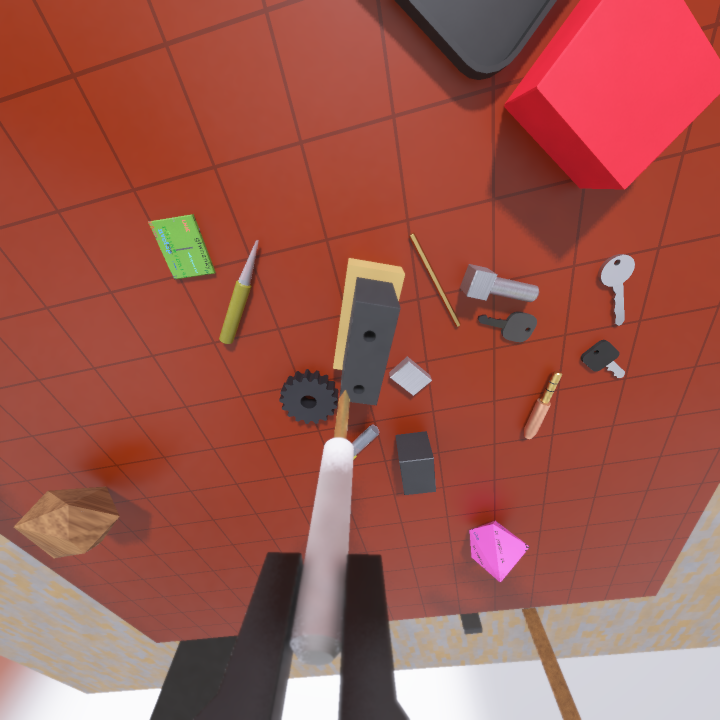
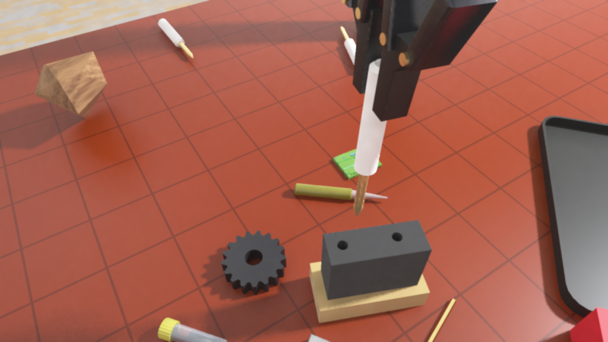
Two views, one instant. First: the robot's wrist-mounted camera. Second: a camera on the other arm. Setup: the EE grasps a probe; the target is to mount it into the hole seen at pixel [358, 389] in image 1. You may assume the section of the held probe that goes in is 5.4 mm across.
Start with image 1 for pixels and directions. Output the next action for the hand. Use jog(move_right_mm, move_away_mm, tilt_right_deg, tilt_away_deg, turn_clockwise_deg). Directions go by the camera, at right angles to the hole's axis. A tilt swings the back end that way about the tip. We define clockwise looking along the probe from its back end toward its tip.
jog(7.4, 10.6, 1, 2, 0)
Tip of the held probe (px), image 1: [345, 390]
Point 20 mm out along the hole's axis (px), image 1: [358, 411]
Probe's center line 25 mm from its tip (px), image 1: [341, 422]
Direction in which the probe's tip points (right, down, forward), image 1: [0.02, -0.48, 0.88]
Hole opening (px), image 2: [342, 245]
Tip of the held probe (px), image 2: [356, 216]
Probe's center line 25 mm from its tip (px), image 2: [361, 188]
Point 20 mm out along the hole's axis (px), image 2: [344, 226]
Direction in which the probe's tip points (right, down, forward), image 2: [-0.02, 0.70, 0.72]
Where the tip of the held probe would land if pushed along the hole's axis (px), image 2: [354, 231]
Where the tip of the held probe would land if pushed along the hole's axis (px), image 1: [346, 373]
